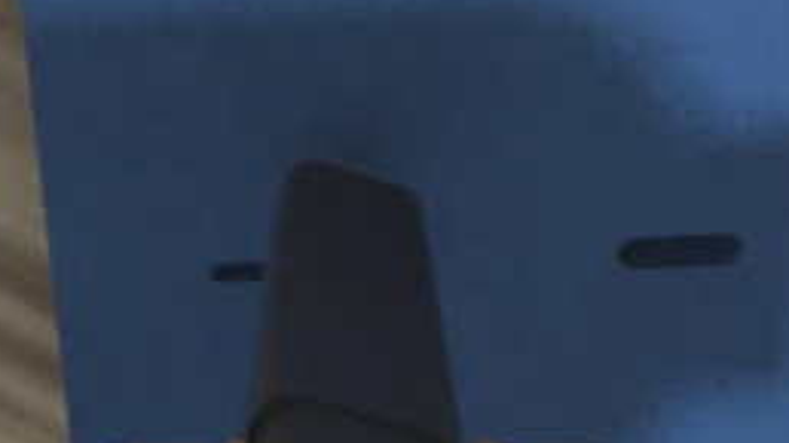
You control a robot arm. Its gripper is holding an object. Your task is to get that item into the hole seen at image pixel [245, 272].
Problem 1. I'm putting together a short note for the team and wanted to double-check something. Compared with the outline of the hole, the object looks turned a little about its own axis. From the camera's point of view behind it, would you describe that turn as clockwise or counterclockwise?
Clockwise

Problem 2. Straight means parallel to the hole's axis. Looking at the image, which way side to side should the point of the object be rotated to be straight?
Left

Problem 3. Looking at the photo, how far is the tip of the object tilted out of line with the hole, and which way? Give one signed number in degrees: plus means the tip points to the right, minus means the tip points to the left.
4.4°

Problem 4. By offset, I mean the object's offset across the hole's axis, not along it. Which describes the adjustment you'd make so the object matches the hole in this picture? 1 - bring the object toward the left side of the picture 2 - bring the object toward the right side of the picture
1

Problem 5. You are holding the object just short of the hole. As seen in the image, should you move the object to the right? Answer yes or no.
No

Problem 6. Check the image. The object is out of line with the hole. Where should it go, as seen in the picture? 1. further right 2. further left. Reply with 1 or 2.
2

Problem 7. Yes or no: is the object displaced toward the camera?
Yes
